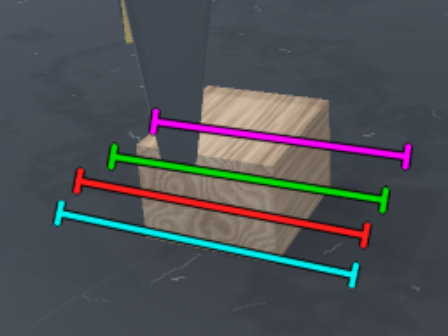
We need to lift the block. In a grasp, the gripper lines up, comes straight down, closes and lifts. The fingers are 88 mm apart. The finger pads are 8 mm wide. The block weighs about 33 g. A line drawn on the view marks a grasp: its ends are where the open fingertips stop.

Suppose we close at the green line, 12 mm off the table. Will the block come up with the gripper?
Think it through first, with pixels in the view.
Open fingertips: (112, 156) and (384, 200)
Way in: clear.
The fingers overlap it by 18 mm from their tips.
Width at the pads: 40 mm
Once gripped, the pads press on it head-on.
Weight: about 33 g
Center of mass: (239, 167), 0 mm horizontally from the middle of where it's gripped
The pads can hold that.
Answer: Yes.
